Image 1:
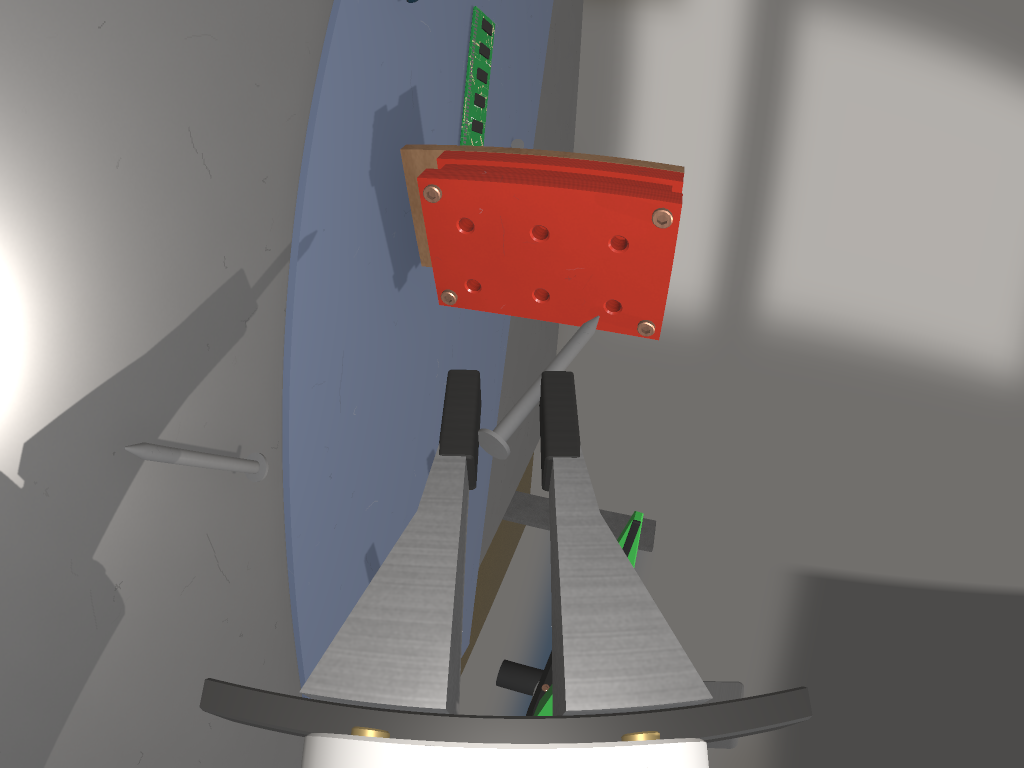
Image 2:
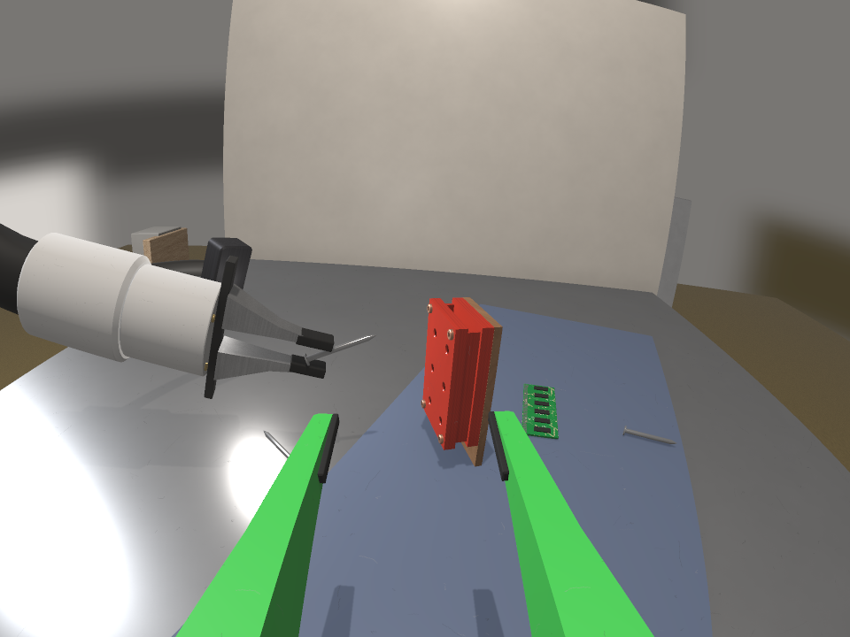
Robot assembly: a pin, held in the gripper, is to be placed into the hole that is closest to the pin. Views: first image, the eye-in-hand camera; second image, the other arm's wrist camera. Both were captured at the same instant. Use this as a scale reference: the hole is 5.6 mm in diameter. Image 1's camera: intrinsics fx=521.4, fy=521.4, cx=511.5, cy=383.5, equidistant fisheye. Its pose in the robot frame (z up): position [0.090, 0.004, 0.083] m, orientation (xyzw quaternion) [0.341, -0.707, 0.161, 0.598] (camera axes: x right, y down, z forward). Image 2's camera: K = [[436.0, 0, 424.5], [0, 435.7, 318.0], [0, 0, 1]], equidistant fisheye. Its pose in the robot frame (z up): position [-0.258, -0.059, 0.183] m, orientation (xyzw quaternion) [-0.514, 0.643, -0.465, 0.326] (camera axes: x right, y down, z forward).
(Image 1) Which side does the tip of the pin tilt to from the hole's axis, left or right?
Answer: right
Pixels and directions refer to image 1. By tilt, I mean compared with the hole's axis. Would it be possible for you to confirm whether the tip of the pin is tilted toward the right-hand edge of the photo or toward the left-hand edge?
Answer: It is tilted toward the right-hand edge.
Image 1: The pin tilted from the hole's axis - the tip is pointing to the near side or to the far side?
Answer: near side
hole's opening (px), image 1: (618, 244)
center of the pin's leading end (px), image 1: (598, 316)
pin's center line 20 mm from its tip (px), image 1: (560, 362)
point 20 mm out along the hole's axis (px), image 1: (609, 279)
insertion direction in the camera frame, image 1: [0.29, -0.72, 0.63]
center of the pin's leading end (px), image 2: (376, 335)
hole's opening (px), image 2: (434, 333)
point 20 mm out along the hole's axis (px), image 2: (405, 334)
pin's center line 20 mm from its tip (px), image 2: (347, 345)
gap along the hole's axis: 3.95 cm
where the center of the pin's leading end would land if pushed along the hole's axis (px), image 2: (434, 332)
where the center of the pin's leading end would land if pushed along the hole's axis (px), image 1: (618, 240)
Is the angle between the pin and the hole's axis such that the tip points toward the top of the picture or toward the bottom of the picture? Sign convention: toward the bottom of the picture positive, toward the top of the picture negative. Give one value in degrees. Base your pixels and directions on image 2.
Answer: -16.5
